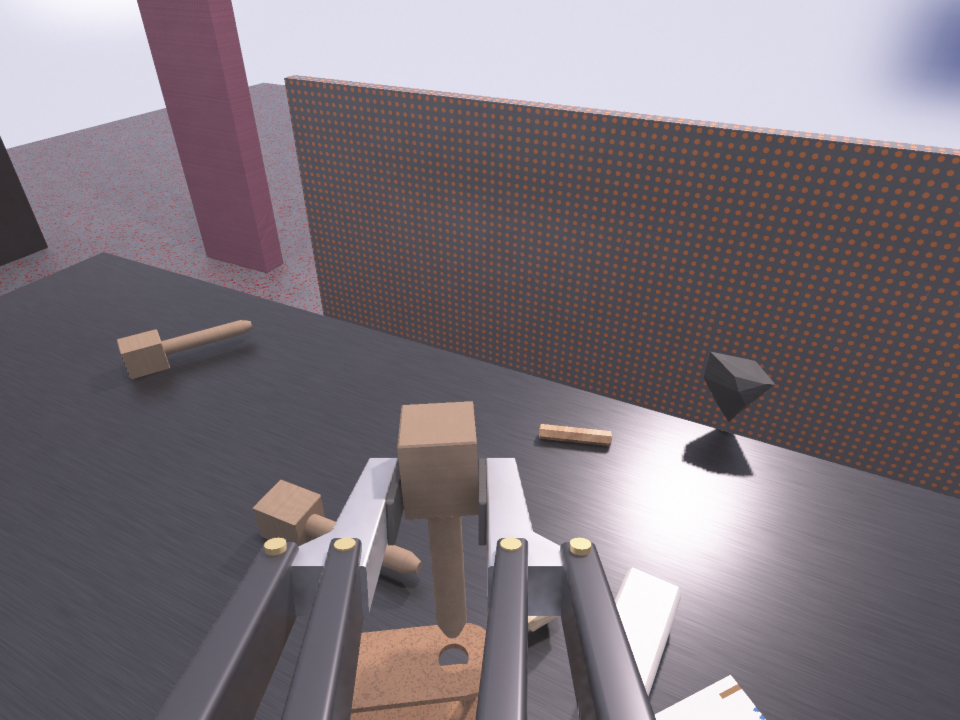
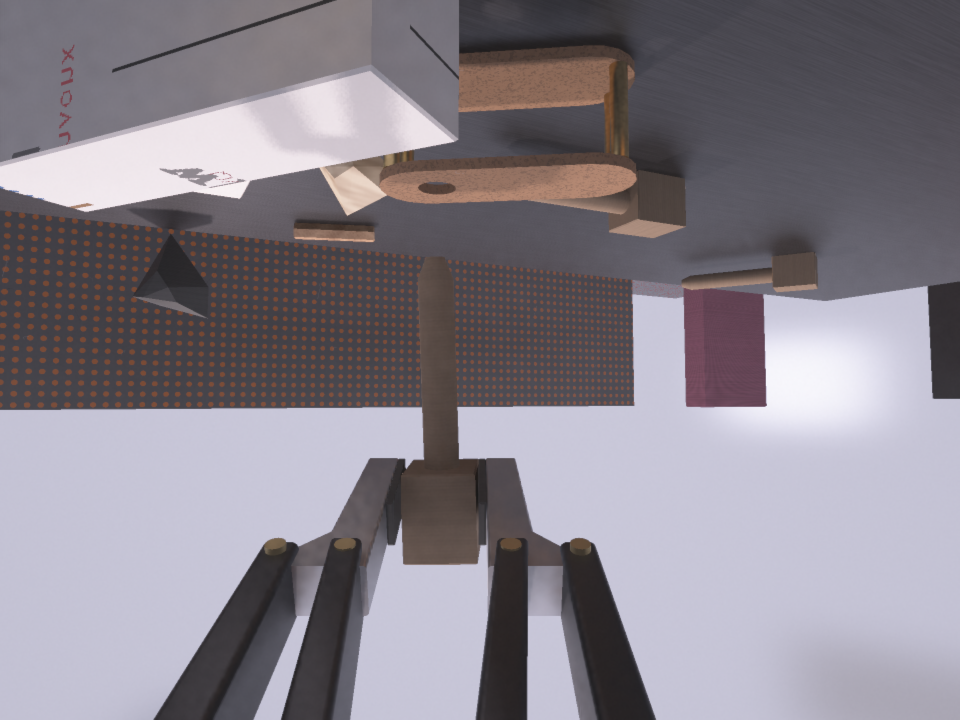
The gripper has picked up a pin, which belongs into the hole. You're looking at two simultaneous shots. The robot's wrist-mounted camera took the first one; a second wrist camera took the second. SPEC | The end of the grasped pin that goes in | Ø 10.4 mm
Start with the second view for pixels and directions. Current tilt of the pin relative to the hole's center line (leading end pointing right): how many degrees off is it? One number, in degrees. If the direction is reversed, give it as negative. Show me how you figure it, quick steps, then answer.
Leading end at (435, 257)
50 mm back along its center line: (440, 429)
If it were straight, that would be at (434, 431)
The difference has a component of 6.4 px right
At about 3.47 px/mm, that's 6.4 / 3.47 = 1.8 mm
Its back end leans asin(1.8 / 50) = 2° that way, so its leading end points left
Answer: -2

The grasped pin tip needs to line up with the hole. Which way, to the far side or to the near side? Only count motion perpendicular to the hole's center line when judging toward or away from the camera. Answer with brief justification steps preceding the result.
The second view: leading end at (435, 257), hole at (437, 188)
The first view: leading end at (452, 631), hole at (453, 657)
Let g be the gap along the axis, d the offset away from the second view's camera, and s the offset to the right in the second view
s ≈ -0.5 mm
In the second view it looks 19.3 mm out along the axis: 0.95 g + 0.33 d = 19.3
In the first view it looks 8.2 mm out along the axis: 0.49 g + 0.86 d + 0.13 s = 8.2
Solving: g = 21.2 mm, d = -2.4 mm
Answer: far side

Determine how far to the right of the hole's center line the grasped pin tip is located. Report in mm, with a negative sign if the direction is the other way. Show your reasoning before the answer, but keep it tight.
Leading end at (435, 257), hole at (437, 188)
Gap along the axis ≈ 21.3 mm
Pushed straight in, it lands at (435, 185)
Its miss has a component of 1.7 px left
Scale that way ≈ 3.42 px/mm
Offset = 1.7 / 3.42 = 0.5 mm
Answer: -0.5

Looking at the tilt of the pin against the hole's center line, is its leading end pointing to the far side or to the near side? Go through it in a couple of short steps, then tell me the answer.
If it were straight, the pin would be seen about 77° from end-on
It's seen about 83° from end-on
Its back end leans 83 - 77 = 6° to the far side, so its leading end points to the near side
Answer: near side
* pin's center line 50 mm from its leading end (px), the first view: (444, 521)
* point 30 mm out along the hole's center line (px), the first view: (451, 609)
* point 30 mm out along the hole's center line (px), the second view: (436, 288)
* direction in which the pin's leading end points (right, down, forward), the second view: [-0.03, -1.00, -0.05]
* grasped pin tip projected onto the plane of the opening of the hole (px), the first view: (454, 665)
